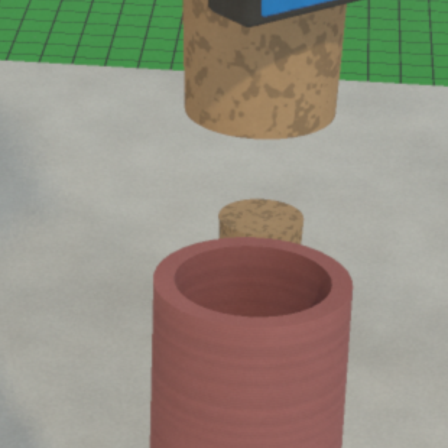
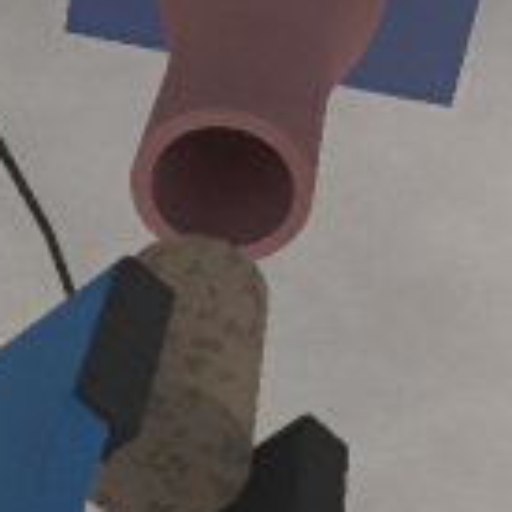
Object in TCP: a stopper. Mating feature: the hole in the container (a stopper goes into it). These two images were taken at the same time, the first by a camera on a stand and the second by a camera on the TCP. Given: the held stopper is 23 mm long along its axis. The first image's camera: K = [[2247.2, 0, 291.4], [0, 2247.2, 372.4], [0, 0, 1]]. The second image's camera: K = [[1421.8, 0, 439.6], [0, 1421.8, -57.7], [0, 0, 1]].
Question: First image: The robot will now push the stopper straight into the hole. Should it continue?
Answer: Yes. It's lined up and straight, so slide it straight in.
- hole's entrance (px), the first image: (253, 280)
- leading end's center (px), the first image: (260, 109)
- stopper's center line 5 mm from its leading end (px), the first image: (261, 65)
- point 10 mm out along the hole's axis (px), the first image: (257, 197)
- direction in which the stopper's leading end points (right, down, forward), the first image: [-0.05, 0.87, 0.48]
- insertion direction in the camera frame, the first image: [-0.05, 0.87, 0.48]
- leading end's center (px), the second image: (194, 296)
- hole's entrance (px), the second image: (222, 188)
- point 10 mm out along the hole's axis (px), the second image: (209, 238)
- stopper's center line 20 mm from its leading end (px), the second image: (160, 432)
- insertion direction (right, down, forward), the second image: [0.00, -0.41, 0.91]
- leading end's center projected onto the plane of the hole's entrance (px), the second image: (221, 189)
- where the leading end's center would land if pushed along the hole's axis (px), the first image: (252, 280)
